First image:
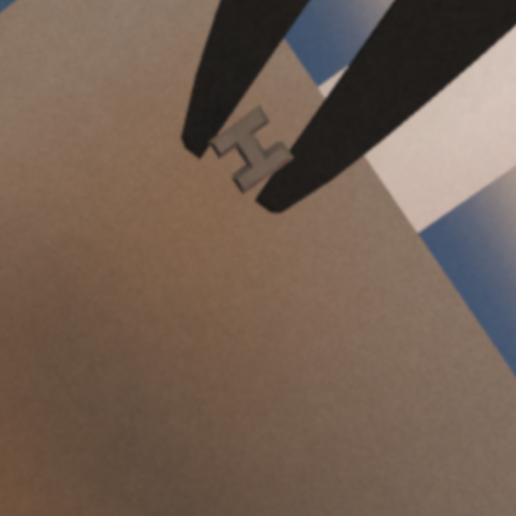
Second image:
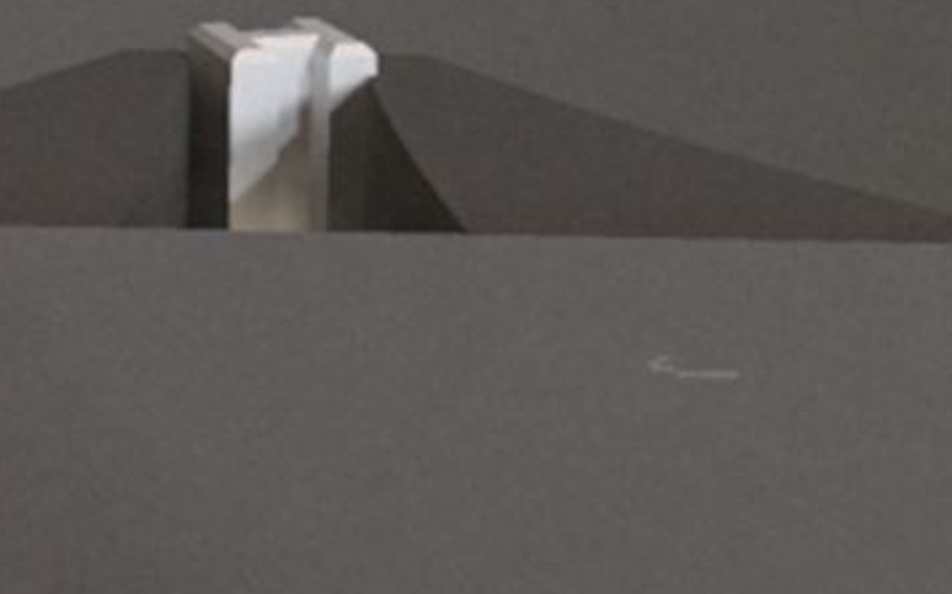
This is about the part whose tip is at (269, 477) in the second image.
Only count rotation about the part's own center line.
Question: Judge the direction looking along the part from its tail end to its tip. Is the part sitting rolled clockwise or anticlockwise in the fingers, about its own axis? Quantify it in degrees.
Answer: Anticlockwise, 20°
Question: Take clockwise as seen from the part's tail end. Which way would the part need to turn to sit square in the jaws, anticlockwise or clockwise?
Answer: Clockwise
